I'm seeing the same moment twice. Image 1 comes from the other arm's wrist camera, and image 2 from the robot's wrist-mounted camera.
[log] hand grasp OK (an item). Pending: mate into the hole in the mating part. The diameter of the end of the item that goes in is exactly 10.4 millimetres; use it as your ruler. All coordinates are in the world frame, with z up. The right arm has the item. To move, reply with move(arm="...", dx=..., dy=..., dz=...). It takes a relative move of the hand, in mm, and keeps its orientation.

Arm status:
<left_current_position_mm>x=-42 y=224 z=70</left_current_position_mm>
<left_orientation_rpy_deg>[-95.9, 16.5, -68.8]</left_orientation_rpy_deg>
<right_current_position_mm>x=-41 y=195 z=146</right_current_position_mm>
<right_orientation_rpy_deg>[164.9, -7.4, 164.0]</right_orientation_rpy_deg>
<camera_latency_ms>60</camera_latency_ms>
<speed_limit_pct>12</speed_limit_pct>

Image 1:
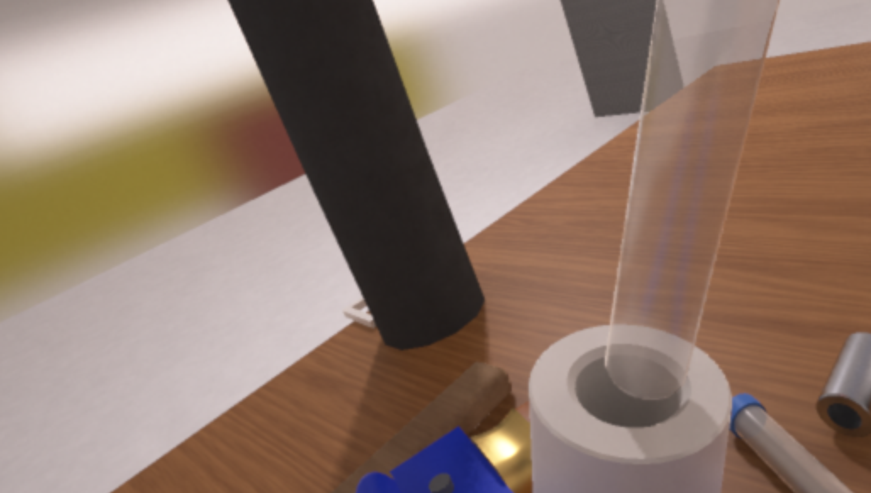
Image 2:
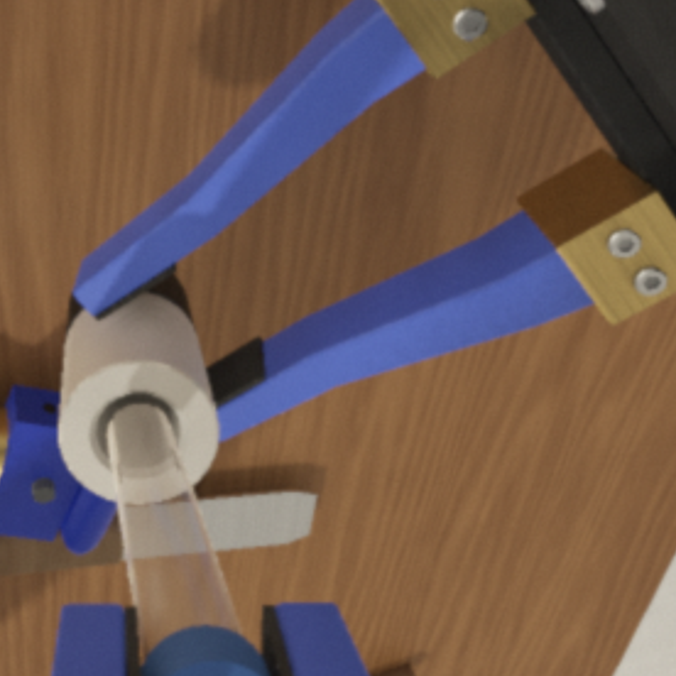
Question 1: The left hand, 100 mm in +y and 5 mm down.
move(arm="left", dx=0, dy=100, dz=-5)
